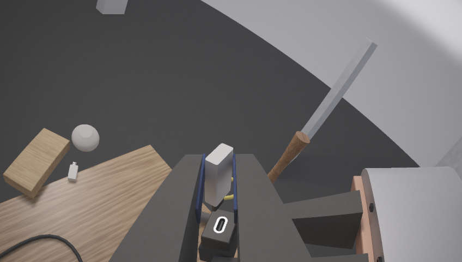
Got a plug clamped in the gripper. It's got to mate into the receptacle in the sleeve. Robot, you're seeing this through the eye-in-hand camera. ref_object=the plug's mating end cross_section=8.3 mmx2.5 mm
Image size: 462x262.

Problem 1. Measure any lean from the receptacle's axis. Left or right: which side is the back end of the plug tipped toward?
Right

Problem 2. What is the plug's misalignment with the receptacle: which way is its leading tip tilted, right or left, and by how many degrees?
Left, 2 degrees

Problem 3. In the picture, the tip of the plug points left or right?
left

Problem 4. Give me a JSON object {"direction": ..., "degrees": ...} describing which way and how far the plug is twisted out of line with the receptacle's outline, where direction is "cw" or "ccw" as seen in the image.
{"direction": "cw", "degrees": 16}

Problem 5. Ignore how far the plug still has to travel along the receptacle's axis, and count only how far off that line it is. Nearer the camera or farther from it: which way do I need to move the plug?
Farther from it.

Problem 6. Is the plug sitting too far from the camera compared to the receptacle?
No

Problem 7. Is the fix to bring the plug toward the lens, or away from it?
Away from the lens, 3.8 mm.

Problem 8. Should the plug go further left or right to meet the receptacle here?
right

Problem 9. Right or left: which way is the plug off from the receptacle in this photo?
It's off to the left.

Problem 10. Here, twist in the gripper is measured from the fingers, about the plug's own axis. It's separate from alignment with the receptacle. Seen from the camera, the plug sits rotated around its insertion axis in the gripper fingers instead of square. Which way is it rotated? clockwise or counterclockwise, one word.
clockwise

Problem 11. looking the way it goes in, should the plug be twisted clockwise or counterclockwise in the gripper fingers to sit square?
counterclockwise

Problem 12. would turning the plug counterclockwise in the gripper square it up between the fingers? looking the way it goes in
yes

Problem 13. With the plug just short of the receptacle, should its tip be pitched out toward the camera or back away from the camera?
Out toward the camera

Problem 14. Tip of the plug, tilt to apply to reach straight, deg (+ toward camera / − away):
5°
